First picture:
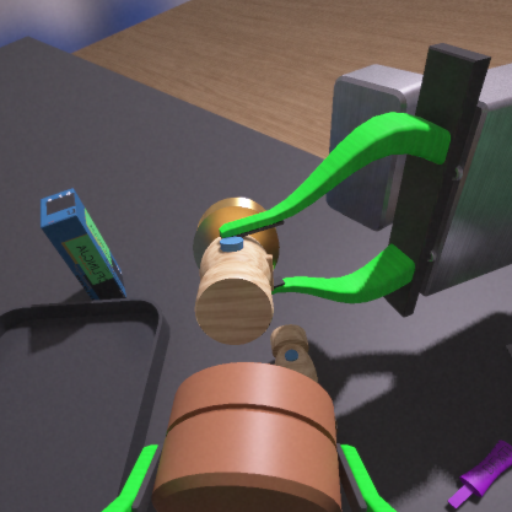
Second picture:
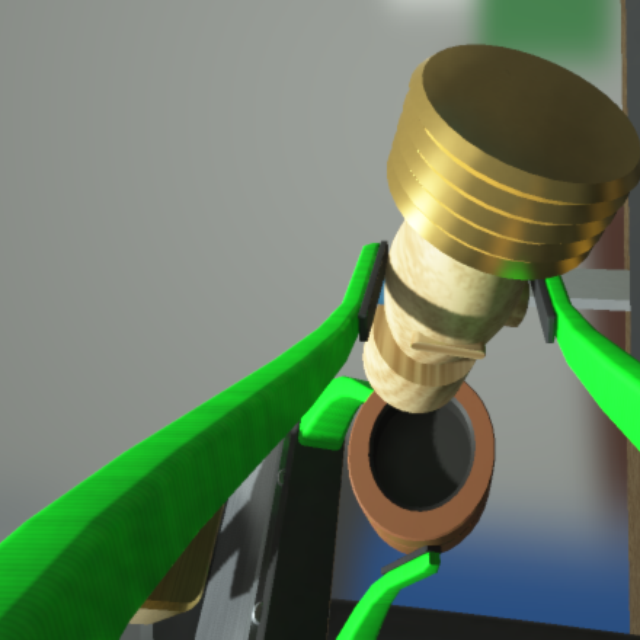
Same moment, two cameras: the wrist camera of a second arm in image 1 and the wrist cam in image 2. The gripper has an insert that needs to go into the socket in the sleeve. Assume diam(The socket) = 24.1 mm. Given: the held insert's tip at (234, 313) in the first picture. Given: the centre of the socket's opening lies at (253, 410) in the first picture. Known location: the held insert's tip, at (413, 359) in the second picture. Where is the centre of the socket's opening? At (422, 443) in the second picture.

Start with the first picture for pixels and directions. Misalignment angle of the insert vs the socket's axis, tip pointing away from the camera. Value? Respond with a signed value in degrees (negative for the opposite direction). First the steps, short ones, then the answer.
Tip at (234, 313)
50 mm back along its center line: (236, 252)
If it were straight, that would be at (247, 215)
The difference has a component of 34.4 px away from the camera
At about 2.3 px/mm, that's 34.4 / 2.3 = 15.0 mm
Its back end leans asin(15.0 / 50) = 17° that way, so its tip points toward the camera
=> -17
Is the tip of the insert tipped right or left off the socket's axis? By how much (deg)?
right, 4°
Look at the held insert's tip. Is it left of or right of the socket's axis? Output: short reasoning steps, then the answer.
Tip at (234, 313), socket at (253, 410)
Gap along the axis ≈ 30.7 mm
Pushed straight in, it lands at (221, 408)
Its miss has a component of 32.2 px left
Scale that way ≈ 4.4 px/mm
Offset = 32.2 / 4.4 = 7.3 mm
=> left
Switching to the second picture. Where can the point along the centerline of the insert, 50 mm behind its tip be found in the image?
(489, 194)
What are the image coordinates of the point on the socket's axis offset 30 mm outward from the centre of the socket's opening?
(415, 398)
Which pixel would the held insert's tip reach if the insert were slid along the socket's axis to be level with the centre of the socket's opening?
(420, 410)
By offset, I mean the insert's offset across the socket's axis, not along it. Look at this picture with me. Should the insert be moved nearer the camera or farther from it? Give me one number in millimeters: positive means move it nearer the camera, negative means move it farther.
+7.3 mm
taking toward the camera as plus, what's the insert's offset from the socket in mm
-7.3 mm
